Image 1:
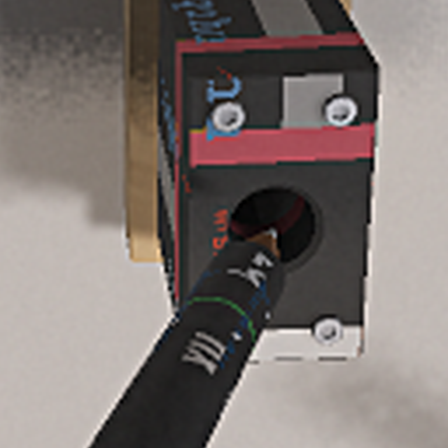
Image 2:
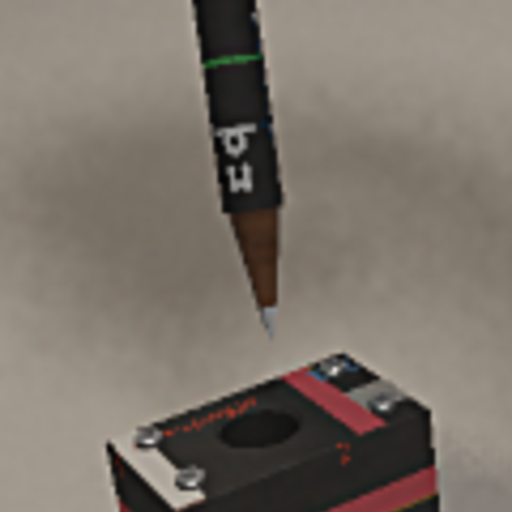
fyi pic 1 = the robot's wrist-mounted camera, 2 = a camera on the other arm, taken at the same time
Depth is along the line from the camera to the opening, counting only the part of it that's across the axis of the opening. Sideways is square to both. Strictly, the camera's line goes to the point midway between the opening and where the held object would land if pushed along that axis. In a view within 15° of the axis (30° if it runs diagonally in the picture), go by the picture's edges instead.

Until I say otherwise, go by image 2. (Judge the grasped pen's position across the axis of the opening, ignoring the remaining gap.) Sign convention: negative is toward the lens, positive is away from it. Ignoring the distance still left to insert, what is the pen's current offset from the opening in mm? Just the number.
4
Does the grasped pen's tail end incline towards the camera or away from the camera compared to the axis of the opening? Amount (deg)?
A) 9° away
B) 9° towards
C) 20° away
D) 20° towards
C
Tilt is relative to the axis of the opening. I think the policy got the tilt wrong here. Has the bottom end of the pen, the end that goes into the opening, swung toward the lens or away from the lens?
toward
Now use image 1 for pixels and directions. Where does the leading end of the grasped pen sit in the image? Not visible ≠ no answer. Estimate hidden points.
(271, 232)
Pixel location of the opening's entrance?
(273, 230)
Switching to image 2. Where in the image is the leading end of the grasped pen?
(272, 339)
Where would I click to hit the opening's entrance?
(258, 424)
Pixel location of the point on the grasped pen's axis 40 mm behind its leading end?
(236, 89)
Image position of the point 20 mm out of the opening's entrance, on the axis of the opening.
(240, 313)
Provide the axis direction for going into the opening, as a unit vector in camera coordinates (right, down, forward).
[0.13, 0.90, 0.42]
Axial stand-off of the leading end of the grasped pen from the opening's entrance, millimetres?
13 mm
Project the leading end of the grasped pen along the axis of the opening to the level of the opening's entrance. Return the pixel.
(282, 407)
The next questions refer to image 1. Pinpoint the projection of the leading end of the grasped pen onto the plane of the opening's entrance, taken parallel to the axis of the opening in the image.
(258, 195)
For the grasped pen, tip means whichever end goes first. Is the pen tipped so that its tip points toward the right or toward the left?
Its tip points toward the right.
